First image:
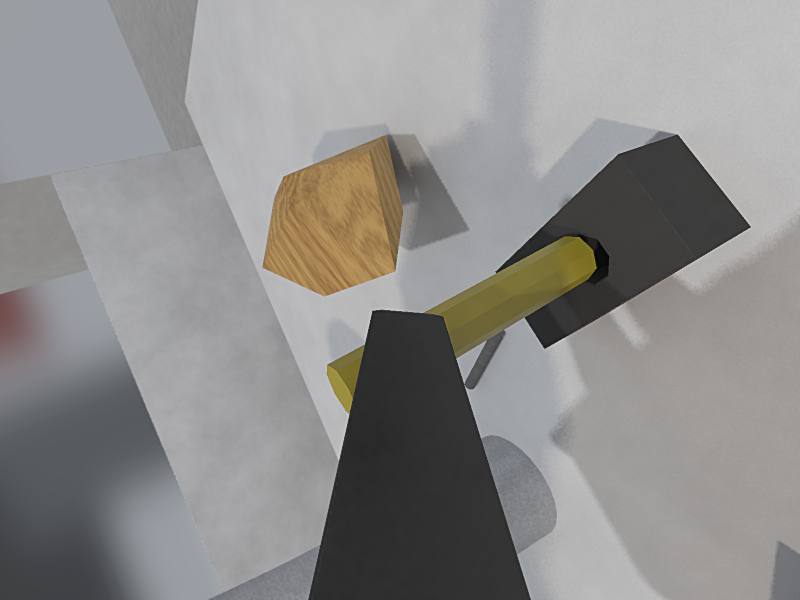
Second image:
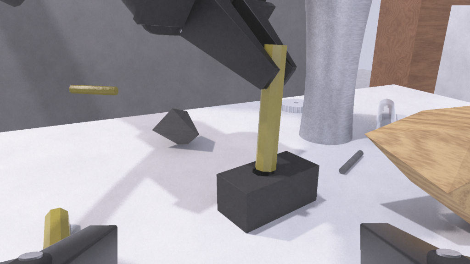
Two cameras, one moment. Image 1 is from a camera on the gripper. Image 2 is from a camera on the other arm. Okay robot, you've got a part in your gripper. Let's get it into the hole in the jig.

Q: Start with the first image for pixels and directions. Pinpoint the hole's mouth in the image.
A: (586, 260)

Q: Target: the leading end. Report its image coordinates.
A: (576, 257)

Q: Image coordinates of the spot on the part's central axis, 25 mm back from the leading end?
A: (510, 295)

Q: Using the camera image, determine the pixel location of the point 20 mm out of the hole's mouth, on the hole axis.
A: (537, 283)

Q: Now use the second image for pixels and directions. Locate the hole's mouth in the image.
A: (263, 170)

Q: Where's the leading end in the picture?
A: (265, 168)

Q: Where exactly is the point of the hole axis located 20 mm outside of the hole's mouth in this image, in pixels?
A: (264, 141)

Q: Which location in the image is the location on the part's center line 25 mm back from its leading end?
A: (268, 129)

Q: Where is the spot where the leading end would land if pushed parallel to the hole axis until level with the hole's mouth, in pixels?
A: (265, 171)

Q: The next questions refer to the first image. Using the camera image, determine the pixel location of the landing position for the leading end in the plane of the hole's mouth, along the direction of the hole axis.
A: (582, 254)

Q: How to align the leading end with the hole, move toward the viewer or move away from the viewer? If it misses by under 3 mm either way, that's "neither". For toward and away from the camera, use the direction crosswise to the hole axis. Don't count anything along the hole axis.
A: neither

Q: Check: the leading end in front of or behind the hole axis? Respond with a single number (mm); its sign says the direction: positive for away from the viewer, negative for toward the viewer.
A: 0.4

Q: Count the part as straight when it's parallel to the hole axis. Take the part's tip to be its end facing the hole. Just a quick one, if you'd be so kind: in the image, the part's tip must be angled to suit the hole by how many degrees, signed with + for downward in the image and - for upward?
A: +4°

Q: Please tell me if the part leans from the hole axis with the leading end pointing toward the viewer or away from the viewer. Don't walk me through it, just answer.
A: Toward

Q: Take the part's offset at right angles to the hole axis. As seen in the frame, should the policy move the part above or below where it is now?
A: Below

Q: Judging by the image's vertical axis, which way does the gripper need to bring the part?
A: Down

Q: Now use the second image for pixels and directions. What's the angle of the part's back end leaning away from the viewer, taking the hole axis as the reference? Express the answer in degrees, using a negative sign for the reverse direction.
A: 6

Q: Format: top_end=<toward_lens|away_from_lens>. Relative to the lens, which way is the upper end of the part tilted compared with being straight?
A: top_end=away_from_lens
